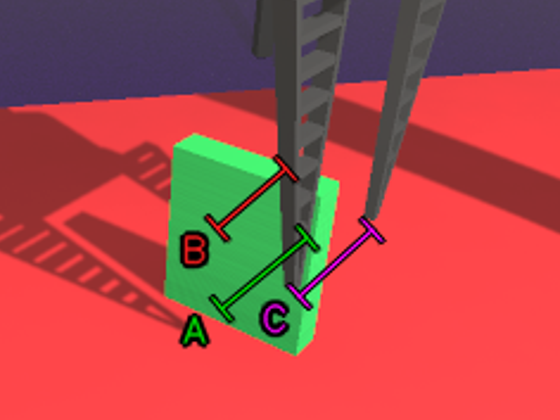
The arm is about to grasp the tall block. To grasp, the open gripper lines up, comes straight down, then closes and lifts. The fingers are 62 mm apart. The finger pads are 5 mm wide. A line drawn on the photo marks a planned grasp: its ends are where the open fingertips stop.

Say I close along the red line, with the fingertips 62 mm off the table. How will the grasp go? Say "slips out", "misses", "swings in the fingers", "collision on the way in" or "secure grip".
secure grip
